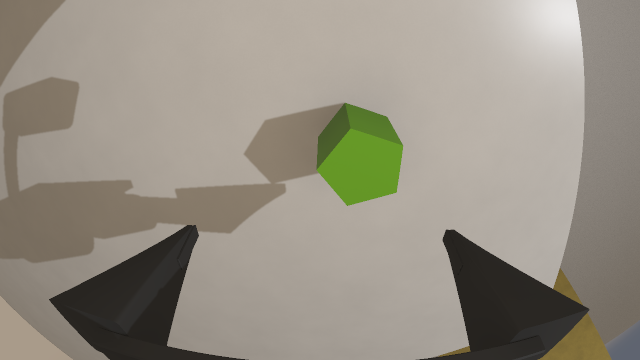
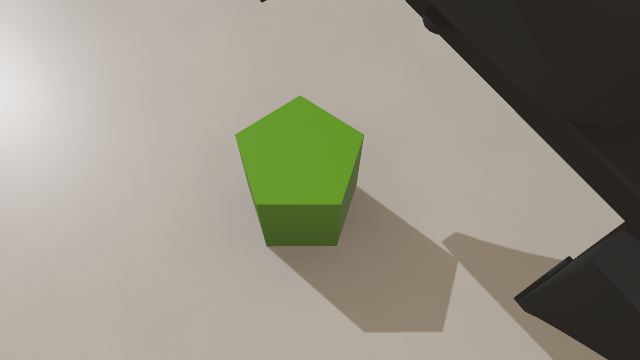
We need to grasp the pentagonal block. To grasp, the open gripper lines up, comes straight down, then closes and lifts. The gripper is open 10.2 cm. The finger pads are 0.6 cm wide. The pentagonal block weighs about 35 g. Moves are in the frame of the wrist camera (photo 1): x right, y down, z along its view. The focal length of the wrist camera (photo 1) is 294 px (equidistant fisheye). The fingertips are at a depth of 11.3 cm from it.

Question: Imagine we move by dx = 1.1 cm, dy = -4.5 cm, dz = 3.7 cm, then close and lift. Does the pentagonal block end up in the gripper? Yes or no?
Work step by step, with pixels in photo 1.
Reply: Open fingertips: (244, 133) and (434, 137)
Their height above the table: 1.1 cm
Way in: clear.
The fingers overlap it by 2.7 cm from their tips.
Width at the pads: 3.6 cm
Once gripped, the pads press on it head-on.
Weight: about 35 g
Center of mass: (359, 151), 0.6 cm horizontally from the middle of where it's gripped
The pads can hold that.
Answer: Yes
